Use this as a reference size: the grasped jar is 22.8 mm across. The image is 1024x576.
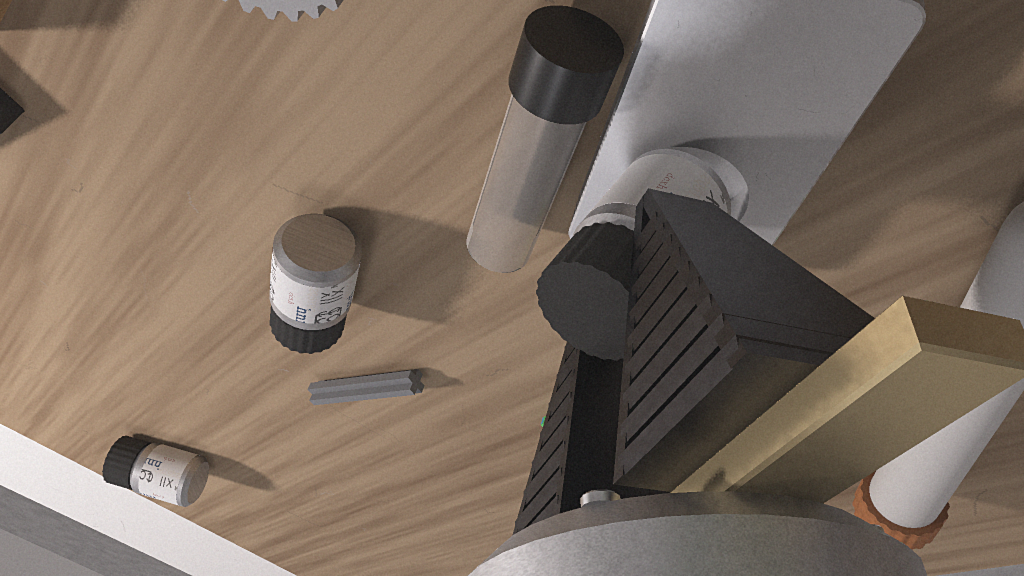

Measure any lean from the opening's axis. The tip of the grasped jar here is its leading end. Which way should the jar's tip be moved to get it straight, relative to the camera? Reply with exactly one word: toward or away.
toward
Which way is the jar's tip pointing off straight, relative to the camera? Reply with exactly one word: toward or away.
away
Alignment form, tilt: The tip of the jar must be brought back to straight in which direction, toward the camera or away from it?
The tip must be brought back 5° toward the camera.
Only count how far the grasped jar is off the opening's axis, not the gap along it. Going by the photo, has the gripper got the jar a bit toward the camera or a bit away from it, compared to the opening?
A bit toward the camera, 4.2 mm.
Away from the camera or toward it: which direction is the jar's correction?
Away from the camera.
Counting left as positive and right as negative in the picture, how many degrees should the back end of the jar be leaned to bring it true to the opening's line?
-17°
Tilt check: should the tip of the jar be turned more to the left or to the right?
left
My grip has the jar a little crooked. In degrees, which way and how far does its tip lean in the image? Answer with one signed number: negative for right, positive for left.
-17°
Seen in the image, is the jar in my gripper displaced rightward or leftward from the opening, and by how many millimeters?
Leftward, 0.9 mm
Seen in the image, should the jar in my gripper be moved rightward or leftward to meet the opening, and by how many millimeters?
Rightward, 0.9 mm
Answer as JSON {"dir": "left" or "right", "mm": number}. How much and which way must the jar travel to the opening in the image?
{"dir": "right", "mm": 0.9}
